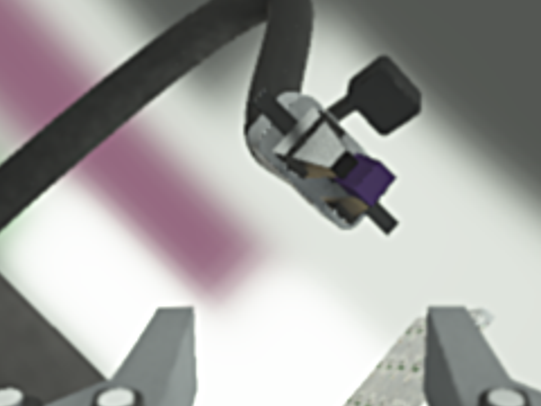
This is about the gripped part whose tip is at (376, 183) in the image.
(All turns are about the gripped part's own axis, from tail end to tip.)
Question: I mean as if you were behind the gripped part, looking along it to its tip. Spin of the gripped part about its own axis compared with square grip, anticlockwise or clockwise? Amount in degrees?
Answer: 0 deg
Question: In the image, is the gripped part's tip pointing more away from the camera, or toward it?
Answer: Toward
